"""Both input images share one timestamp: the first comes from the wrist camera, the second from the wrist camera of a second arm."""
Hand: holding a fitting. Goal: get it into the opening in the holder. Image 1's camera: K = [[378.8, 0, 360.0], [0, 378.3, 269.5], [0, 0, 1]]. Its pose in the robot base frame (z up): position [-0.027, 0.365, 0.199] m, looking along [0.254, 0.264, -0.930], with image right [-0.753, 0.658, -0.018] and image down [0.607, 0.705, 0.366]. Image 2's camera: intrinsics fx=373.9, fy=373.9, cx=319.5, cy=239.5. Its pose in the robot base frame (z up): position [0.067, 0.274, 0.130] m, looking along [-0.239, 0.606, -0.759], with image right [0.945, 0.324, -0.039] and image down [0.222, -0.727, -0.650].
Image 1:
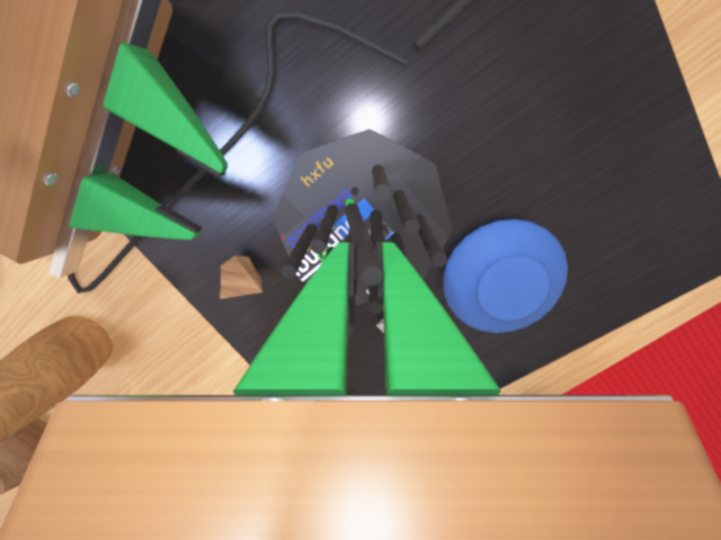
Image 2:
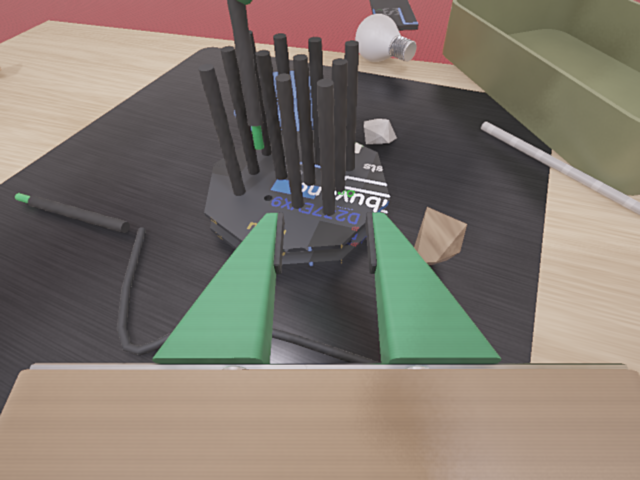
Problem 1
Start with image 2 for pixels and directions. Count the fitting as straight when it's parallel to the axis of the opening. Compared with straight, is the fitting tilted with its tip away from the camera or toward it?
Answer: It's tilted with its tip toward the camera.
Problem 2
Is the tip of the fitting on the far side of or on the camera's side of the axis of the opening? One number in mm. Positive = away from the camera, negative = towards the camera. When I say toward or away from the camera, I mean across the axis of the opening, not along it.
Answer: -1.1
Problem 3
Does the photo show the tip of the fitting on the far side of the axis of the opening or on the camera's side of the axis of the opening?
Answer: Camera's side
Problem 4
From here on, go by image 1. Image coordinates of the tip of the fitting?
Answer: (349, 203)
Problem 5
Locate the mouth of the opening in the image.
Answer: (354, 191)
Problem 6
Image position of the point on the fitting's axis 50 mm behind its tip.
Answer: (363, 248)
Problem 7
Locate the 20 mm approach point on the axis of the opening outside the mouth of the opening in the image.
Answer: (353, 198)
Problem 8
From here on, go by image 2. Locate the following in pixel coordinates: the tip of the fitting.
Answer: (259, 147)
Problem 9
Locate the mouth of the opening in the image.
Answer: (268, 198)
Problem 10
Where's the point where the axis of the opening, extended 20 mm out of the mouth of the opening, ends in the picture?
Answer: (261, 163)
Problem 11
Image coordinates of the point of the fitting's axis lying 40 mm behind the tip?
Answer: (241, 37)
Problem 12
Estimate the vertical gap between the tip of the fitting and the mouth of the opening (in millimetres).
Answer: 28.5 mm
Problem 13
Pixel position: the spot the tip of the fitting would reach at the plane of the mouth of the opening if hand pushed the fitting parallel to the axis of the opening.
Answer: (269, 199)
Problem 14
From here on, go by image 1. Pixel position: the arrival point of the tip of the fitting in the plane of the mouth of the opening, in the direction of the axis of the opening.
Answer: (352, 191)
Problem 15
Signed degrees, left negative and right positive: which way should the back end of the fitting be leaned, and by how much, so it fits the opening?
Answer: -7°
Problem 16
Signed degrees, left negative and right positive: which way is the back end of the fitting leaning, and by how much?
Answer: +7°
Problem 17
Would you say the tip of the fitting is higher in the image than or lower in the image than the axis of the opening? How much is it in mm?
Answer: Lower, 0.1 mm
